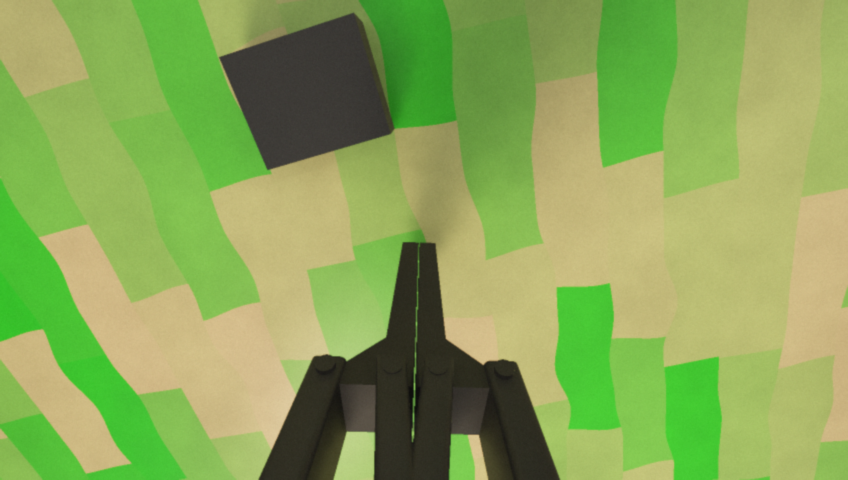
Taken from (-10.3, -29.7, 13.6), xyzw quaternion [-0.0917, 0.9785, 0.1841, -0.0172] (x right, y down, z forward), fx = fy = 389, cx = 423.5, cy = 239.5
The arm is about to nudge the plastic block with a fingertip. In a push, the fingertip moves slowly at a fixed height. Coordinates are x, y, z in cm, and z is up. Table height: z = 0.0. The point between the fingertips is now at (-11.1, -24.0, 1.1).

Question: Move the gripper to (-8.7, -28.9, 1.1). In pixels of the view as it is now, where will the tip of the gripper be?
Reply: (370, 106)

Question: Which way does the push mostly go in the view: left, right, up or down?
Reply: up

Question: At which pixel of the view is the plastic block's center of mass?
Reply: (315, 96)

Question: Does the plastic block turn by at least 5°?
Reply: Yes

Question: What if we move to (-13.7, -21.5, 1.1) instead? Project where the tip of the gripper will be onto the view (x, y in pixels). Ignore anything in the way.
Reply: (473, 333)
